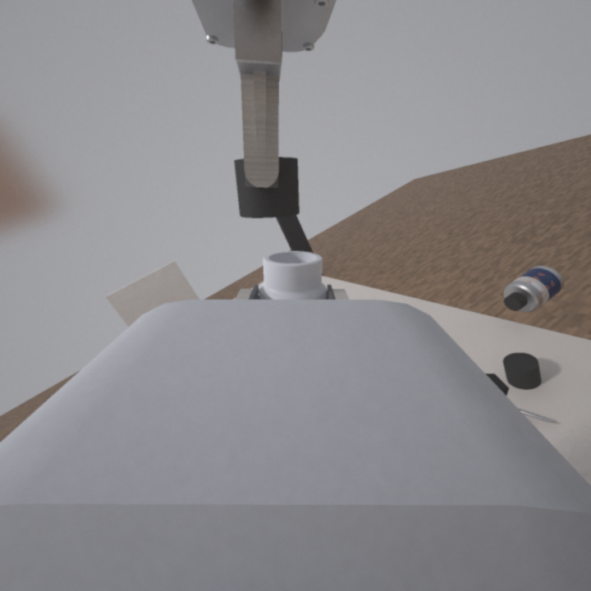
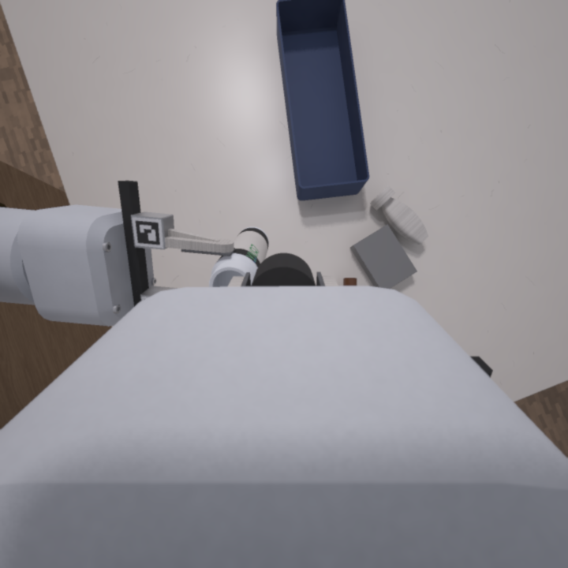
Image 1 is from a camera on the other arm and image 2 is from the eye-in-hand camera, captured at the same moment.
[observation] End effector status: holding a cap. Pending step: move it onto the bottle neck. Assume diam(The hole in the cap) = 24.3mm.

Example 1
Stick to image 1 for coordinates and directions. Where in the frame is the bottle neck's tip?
(292, 257)
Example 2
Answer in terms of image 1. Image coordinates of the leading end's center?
(269, 214)
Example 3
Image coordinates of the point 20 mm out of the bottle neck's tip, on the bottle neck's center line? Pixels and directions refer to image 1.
(292, 203)
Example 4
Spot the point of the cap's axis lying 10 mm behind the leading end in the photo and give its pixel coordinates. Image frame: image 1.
(268, 191)
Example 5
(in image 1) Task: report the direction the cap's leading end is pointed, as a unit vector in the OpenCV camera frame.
[0.04, 0.93, 0.36]
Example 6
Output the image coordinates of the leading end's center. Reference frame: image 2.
(283, 281)
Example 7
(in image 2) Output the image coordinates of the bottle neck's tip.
(230, 287)
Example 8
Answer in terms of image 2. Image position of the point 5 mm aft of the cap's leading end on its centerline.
(283, 285)
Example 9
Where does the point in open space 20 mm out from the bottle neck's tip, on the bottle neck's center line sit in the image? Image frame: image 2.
(222, 304)
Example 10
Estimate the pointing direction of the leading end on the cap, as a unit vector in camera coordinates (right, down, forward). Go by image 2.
[0.00, -0.34, 0.94]
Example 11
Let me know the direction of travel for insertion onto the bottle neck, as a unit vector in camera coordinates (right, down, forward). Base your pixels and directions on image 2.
[0.00, -0.37, 0.93]
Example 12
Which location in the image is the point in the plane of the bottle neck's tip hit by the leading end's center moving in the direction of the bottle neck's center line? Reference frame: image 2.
(284, 271)
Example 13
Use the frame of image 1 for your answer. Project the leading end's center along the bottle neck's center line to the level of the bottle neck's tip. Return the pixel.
(270, 243)
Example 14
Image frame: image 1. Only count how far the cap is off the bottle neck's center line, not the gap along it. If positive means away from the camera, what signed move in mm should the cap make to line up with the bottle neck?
-27.8 mm
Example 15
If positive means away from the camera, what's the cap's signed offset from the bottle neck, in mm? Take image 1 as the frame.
+27.8 mm
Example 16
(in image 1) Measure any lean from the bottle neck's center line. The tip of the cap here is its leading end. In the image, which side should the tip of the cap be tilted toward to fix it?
Left
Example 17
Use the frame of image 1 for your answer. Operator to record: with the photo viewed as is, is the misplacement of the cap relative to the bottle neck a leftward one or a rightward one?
Leftward
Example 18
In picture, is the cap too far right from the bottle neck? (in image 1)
No
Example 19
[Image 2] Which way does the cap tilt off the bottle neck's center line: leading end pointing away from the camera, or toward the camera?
Away
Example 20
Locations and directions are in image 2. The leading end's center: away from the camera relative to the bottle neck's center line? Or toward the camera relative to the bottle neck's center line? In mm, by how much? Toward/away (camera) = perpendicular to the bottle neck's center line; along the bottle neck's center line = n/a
16.4 mm toward
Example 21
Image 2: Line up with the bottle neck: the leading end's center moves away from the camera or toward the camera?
Away
